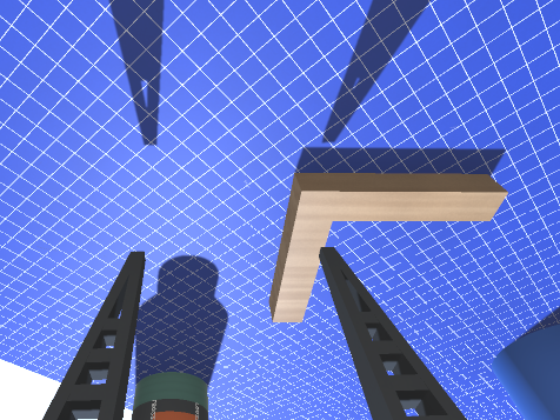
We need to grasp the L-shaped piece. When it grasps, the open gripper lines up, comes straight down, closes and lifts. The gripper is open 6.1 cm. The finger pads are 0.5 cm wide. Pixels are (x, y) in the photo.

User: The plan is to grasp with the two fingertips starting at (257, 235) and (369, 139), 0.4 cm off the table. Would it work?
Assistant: No
